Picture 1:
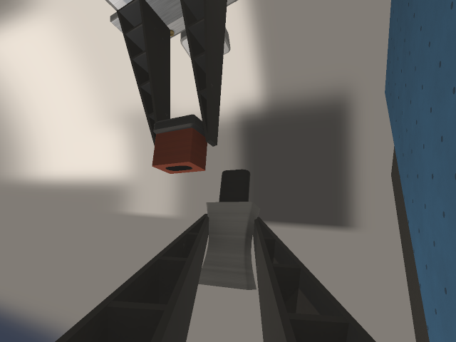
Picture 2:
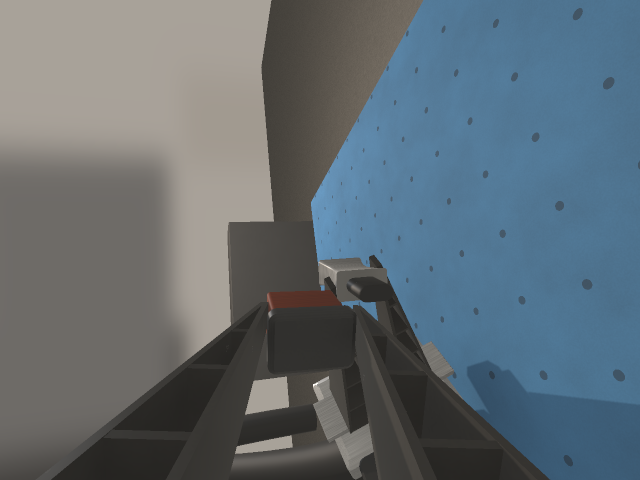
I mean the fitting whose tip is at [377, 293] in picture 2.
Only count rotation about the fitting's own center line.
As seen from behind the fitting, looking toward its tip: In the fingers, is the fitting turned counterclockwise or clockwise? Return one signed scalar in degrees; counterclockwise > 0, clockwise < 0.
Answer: +22
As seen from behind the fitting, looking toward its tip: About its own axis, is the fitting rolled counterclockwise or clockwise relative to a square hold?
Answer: counterclockwise
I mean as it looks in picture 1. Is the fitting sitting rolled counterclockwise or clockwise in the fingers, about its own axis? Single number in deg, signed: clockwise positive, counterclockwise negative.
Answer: -22
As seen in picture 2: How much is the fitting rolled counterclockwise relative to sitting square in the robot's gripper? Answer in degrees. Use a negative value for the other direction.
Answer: -22
